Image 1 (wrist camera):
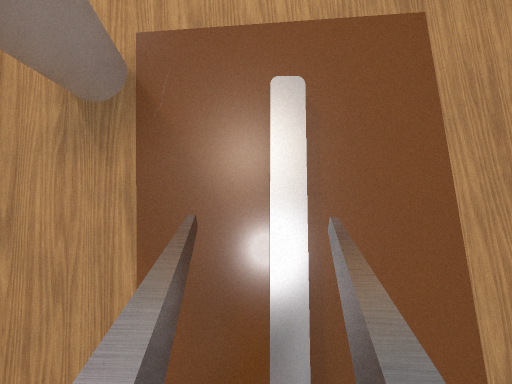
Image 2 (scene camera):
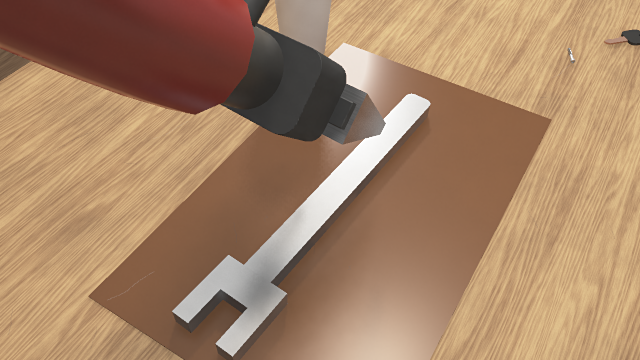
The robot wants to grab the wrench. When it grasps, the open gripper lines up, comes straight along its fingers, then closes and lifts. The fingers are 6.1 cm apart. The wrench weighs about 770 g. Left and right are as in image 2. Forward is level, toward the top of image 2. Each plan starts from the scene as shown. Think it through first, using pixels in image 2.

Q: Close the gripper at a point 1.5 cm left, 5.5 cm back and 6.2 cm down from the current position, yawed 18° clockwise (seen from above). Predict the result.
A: Open fingertips: (300, 194) and (347, 247)
Their height above the table: -0.1 cm
Way in: a finger hits the table at (295, 197).
Answer: A finger hits the table on the way in.

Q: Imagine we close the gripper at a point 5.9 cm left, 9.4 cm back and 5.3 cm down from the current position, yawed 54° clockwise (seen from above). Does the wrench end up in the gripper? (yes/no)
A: Open fingertips: (256, 297) and (263, 222)
Their height above the table: 0.8 cm
Way in: a finger hits the wrench at (240, 292).
Answer: no

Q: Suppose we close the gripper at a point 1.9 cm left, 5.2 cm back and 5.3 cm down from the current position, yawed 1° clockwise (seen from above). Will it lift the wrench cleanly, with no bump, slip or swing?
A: Open fingertips: (286, 191) and (351, 230)
Their height above the table: 0.8 cm
Way in: clear.
The fingers overlap it by 1.2 cm from their tips.
Width at the pads: 2.3 cm
Once gripped, the pads press on it head-on.
Weight: about 770 g
Center of mass: (320, 210)
The pads can hold that.
Answer: Yes.
